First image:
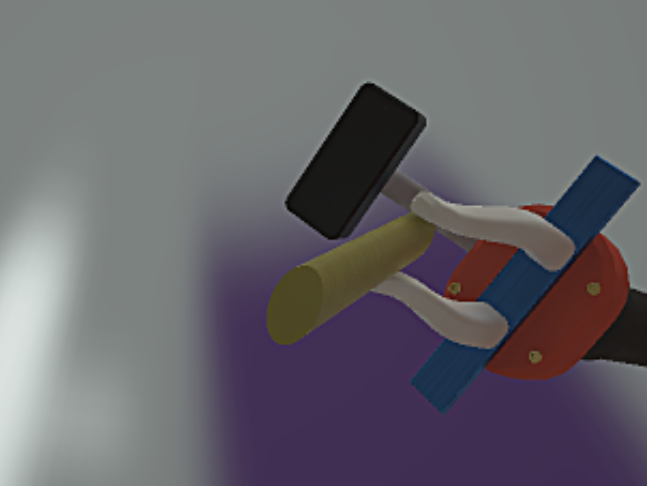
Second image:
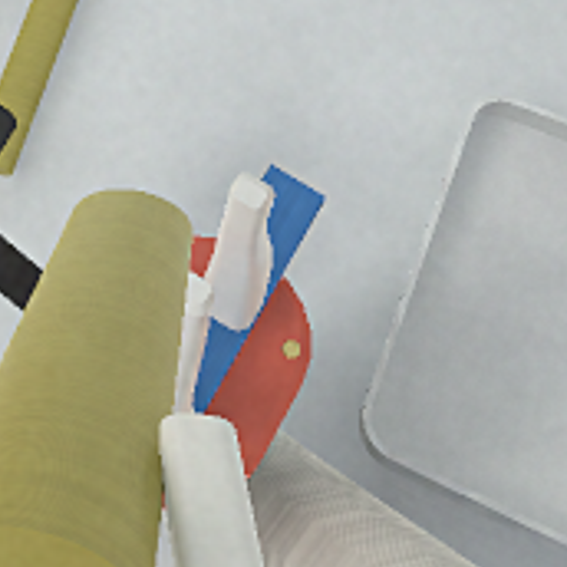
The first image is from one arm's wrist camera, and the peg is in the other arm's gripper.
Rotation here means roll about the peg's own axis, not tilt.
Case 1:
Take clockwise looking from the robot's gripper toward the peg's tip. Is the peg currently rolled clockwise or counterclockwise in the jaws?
Clockwise
